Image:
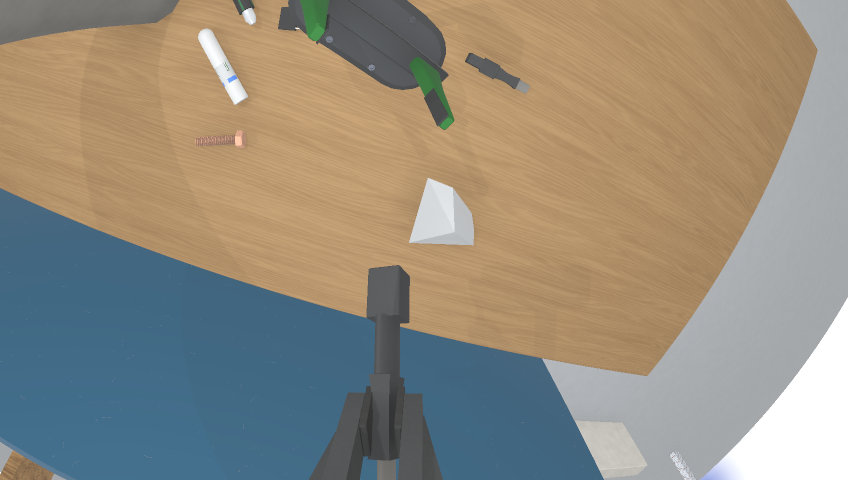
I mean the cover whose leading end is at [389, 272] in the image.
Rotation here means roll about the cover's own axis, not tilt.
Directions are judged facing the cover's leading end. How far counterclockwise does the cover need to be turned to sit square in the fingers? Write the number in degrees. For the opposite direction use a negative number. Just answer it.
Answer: 16
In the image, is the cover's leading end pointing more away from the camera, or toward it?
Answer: Away
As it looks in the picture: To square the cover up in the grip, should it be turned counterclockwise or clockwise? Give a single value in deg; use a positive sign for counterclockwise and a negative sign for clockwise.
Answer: -16
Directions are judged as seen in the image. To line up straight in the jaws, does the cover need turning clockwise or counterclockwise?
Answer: Clockwise
